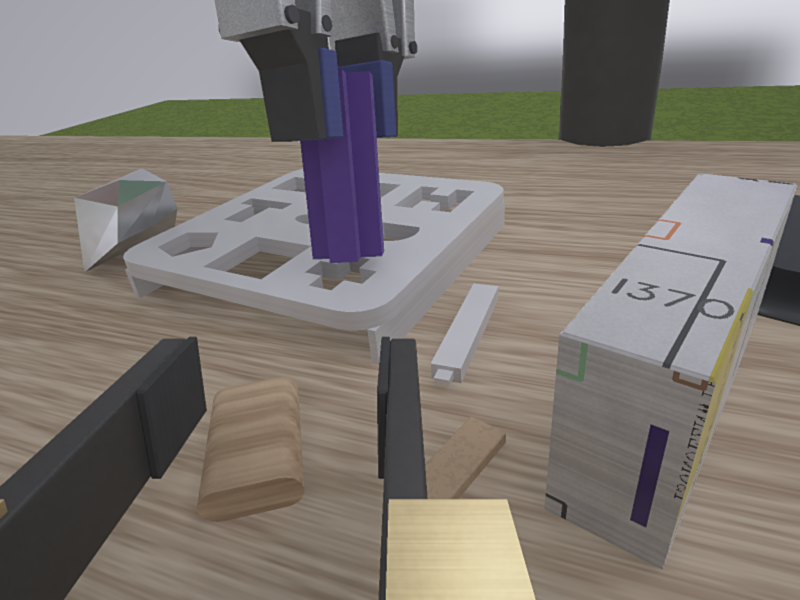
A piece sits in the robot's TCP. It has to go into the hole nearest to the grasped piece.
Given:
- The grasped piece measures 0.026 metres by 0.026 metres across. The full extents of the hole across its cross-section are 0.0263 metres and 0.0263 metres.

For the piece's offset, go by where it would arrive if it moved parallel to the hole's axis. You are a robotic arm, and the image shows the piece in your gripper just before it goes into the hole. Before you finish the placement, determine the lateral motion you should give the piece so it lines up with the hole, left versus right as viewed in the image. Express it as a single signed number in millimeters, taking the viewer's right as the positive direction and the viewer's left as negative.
-4.2 mm
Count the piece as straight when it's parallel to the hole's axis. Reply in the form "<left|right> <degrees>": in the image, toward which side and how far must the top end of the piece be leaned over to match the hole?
left 4
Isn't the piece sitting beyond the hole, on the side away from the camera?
Yes
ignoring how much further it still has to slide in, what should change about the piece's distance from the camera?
make it closer
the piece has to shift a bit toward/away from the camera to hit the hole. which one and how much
toward, 3.4 mm
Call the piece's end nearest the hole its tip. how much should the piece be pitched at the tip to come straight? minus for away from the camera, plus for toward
-14°
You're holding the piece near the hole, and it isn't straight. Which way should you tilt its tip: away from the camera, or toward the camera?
away
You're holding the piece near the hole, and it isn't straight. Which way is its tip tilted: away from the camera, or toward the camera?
toward
